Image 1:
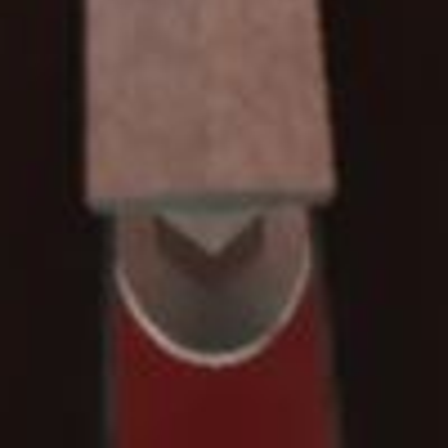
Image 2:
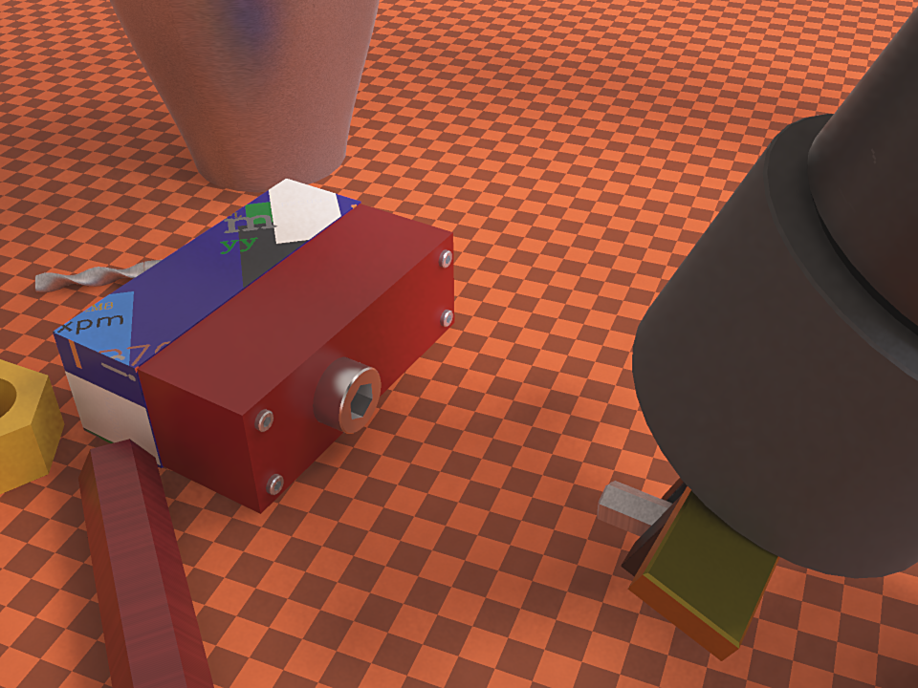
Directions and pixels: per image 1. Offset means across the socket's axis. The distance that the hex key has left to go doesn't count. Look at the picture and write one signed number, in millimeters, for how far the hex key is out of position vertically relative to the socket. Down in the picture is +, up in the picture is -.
+0.6 mm
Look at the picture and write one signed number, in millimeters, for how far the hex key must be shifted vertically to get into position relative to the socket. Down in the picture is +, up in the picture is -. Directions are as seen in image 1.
-0.6 mm
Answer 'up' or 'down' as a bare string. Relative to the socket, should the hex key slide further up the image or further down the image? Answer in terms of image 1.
up
